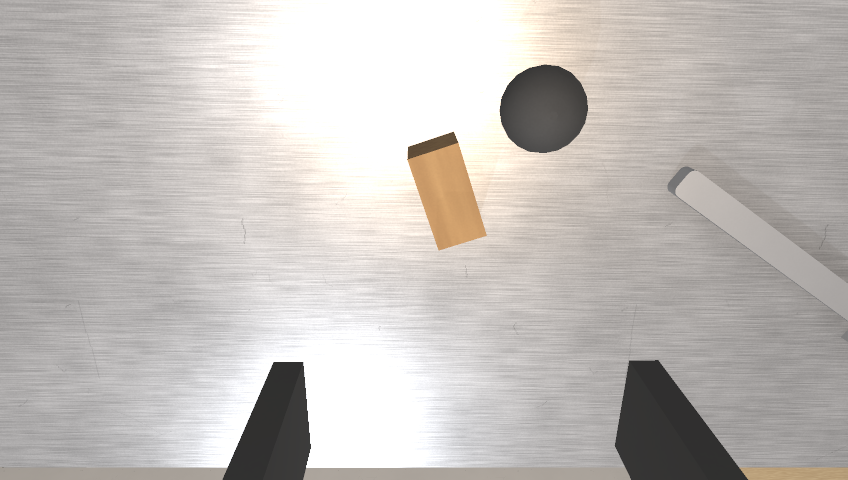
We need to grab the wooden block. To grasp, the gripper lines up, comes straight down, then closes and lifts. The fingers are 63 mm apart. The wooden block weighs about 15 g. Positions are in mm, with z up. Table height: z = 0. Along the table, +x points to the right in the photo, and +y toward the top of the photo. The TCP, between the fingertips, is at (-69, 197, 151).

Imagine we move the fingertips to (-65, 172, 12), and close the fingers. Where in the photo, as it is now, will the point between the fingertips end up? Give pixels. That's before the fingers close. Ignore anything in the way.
(447, 252)

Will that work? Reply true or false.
false

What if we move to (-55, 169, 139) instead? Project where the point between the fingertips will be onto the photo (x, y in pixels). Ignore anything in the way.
(514, 463)
